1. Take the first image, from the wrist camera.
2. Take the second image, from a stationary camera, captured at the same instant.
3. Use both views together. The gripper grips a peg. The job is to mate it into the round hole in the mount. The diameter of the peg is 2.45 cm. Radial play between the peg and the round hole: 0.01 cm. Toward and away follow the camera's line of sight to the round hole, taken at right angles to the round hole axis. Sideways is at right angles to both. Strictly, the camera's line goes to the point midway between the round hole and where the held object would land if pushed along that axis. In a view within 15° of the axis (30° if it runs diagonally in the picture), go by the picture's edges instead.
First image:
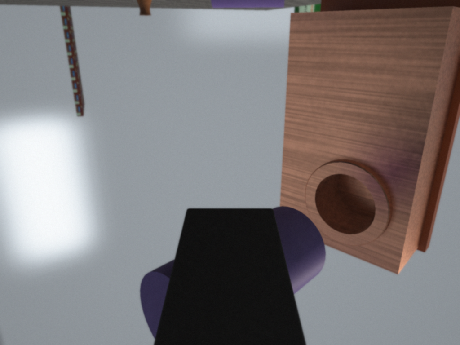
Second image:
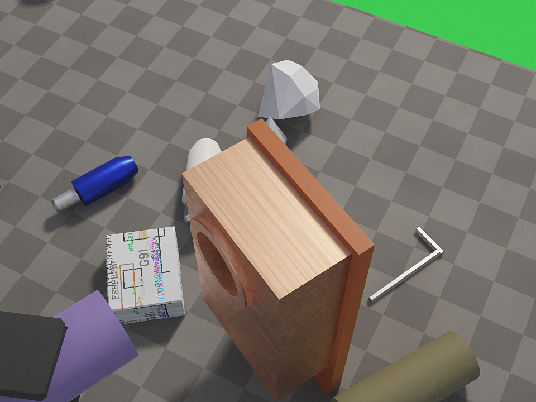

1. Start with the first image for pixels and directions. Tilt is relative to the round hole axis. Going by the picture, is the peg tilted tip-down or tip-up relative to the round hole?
tip-down
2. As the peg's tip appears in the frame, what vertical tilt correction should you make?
Tip tilted up
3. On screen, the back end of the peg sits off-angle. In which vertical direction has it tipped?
Up
